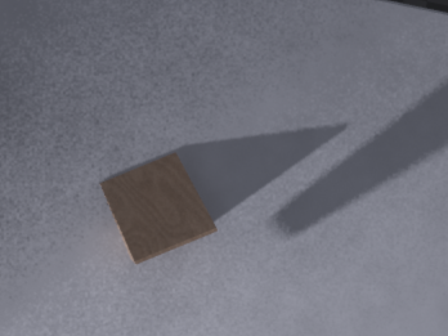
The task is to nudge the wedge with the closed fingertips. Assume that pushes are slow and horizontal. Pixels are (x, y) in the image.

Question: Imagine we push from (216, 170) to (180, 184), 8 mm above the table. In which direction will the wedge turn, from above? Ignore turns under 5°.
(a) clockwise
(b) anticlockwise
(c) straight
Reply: b
